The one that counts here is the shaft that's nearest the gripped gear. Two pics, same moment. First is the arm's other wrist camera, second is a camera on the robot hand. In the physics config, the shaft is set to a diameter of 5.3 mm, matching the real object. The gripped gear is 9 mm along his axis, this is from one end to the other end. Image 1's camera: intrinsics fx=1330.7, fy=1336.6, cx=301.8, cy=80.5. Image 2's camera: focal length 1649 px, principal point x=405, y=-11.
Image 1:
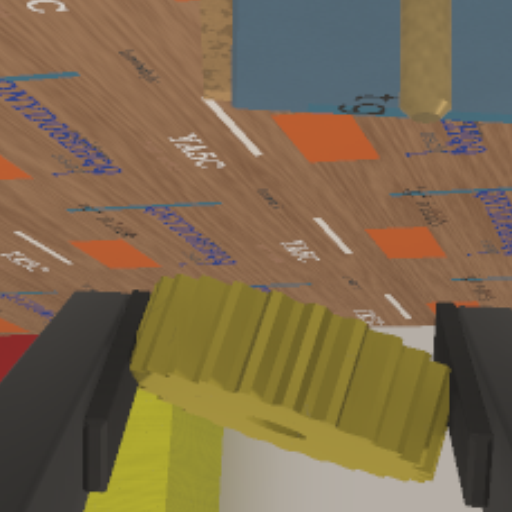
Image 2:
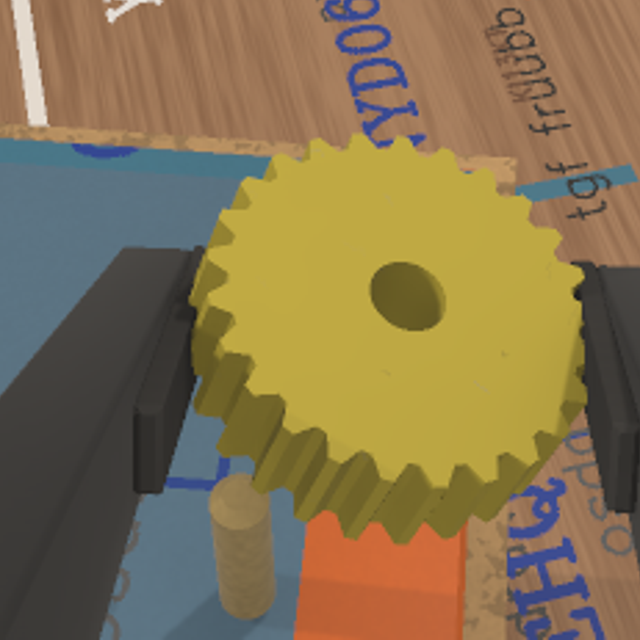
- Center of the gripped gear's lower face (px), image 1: x=305, y=336
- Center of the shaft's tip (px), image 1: x=425, y=117
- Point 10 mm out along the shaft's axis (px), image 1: x=425, y=213
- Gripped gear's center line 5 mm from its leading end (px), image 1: x=289, y=387
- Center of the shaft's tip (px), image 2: x=238, y=494
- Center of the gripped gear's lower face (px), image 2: x=373, y=358
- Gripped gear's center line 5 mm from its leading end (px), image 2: x=392, y=324
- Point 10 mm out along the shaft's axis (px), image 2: x=233, y=435
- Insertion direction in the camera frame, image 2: [-0.03, 0.70, 0.71]
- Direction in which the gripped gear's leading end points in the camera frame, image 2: [-0.30, 0.67, 0.68]
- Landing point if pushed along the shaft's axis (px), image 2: x=369, y=498
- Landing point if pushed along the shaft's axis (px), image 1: x=313, y=113
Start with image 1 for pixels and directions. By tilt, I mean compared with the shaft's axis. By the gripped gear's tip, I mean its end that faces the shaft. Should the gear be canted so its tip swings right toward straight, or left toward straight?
Left
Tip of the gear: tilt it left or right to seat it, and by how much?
Left by 16°
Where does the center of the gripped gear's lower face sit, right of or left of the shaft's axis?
Left
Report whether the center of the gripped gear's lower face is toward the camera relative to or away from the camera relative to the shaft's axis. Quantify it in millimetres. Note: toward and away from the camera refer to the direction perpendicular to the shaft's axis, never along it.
0.5 mm toward
